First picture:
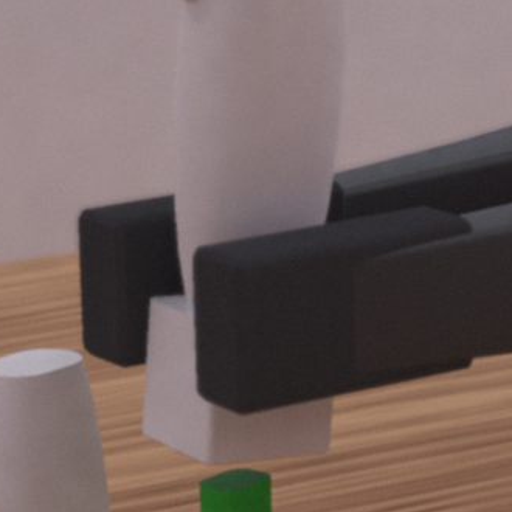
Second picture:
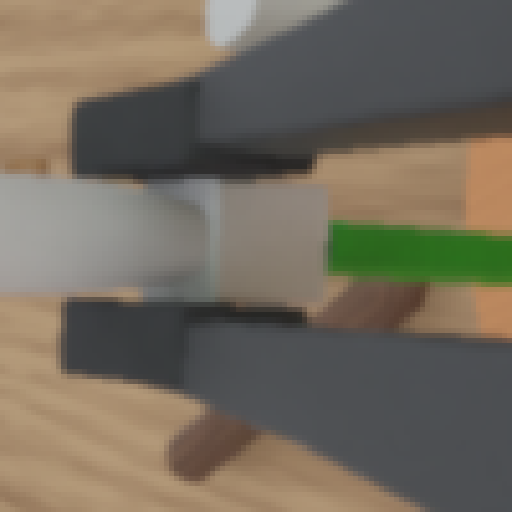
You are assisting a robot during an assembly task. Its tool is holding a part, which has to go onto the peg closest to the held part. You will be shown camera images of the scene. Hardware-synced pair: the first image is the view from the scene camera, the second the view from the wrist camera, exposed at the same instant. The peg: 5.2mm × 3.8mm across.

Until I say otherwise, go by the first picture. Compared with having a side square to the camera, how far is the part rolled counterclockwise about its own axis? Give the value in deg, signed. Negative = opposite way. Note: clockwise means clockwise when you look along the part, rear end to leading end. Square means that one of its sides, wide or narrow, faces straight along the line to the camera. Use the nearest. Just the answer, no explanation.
34

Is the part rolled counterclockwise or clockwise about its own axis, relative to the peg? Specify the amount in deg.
16° clockwise

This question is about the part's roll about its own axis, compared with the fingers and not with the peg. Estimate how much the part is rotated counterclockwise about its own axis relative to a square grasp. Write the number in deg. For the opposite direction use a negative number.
0

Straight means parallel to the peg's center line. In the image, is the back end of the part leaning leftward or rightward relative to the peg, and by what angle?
Rightward, 5°

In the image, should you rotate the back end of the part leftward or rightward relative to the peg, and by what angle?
Leftward, 5°

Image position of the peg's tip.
(235, 479)

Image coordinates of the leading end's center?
(235, 445)

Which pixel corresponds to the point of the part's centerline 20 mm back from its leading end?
(254, 169)

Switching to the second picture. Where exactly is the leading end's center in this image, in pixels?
(286, 245)

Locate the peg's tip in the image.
(313, 247)

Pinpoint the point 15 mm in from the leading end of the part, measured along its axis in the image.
(124, 239)

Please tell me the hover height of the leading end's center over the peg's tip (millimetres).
2.5

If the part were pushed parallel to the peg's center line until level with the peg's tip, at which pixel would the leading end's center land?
(314, 247)

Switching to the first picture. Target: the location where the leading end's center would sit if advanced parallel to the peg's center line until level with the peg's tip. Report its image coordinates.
(236, 479)

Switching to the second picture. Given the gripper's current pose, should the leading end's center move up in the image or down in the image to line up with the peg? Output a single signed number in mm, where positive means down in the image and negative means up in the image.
0.0

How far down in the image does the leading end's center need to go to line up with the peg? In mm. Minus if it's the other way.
0.0

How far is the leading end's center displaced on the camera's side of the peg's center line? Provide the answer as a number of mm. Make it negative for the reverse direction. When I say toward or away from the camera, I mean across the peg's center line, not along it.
0.1
